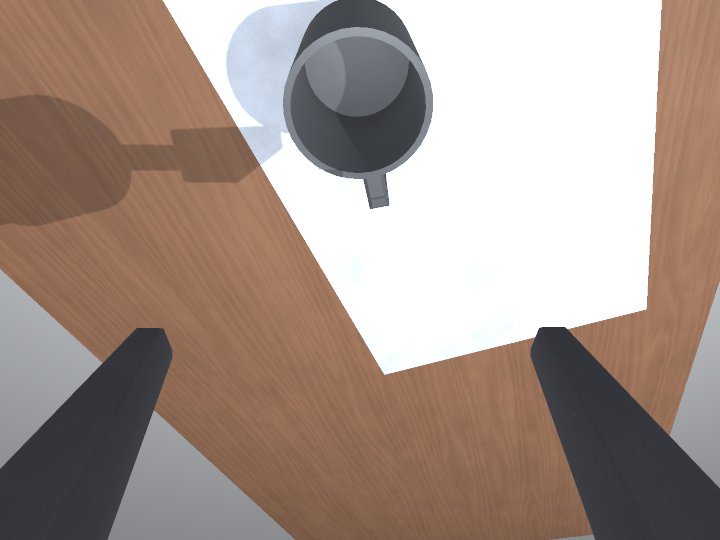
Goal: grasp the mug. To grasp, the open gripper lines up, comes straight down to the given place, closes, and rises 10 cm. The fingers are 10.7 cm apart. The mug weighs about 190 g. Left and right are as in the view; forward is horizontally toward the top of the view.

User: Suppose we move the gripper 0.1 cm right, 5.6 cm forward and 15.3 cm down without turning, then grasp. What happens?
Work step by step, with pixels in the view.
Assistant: Open fingertips: (241, 17) and (463, 19)
Their height above the table: 5.3 cm
Way in: clear.
The fingers overlap it by 3.1 cm from their tips.
They meet a corner or a slope.
That's too steep for friction to hold.
Answer: It slips out as the fingers close.
